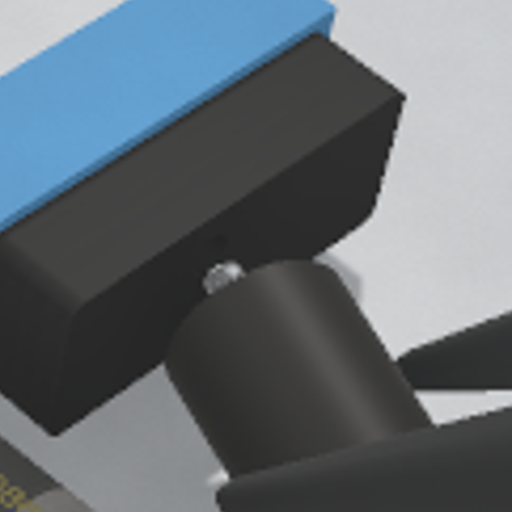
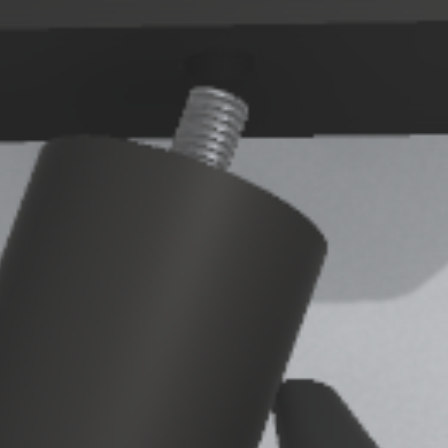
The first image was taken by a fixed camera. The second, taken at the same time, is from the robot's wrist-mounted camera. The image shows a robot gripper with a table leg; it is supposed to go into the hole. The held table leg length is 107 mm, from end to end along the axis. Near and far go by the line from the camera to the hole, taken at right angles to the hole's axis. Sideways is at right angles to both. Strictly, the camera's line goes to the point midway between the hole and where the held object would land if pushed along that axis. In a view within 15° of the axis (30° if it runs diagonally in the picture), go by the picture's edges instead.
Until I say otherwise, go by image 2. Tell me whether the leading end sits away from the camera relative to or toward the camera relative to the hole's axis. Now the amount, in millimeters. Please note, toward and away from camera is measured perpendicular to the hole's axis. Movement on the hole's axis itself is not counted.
Away, 2 mm
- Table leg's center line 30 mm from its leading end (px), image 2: (111, 400)
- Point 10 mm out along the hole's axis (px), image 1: (261, 295)
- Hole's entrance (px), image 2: (220, 64)
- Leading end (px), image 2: (219, 101)
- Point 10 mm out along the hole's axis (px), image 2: (223, 168)
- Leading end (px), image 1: (221, 275)
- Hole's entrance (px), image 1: (210, 254)
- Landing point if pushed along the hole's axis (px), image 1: (207, 264)
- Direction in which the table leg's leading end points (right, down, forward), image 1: [-0.39, -0.66, 0.65]
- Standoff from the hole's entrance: 3 mm
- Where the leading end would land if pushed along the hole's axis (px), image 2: (219, 73)

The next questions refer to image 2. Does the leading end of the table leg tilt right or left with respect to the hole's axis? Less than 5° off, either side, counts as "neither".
Right

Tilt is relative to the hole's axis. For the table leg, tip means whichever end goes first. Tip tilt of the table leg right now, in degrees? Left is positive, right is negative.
-20°
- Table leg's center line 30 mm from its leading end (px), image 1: (319, 432)

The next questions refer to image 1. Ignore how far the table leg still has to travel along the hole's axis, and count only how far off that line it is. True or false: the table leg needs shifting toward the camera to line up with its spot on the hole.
True

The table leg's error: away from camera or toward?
Away from the camera.
